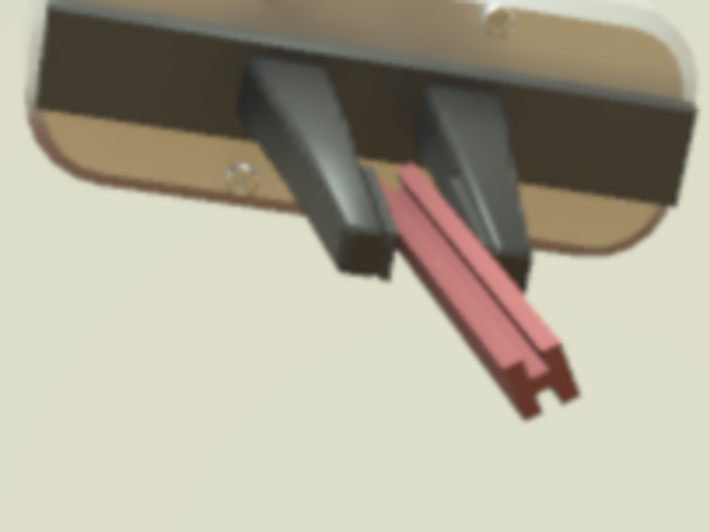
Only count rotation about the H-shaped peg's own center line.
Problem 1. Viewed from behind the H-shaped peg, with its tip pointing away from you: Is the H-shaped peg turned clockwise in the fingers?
Yes
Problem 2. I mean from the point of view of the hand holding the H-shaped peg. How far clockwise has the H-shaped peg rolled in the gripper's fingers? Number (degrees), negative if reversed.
+31.4
